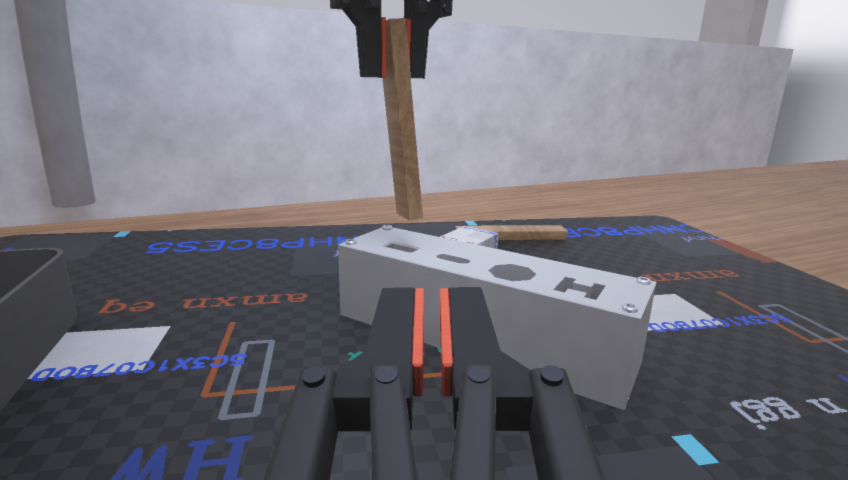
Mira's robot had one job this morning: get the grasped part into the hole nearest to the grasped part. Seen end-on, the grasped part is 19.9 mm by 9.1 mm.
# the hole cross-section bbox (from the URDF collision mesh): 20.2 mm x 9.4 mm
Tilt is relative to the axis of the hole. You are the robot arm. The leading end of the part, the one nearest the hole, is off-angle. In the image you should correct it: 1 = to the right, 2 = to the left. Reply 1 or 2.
2

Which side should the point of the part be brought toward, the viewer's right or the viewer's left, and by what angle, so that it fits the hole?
The viewer's left, 6°

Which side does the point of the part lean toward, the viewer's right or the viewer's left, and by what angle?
The viewer's right, 6°

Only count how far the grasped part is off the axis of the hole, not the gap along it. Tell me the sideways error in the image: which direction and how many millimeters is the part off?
Right, 4.8 mm
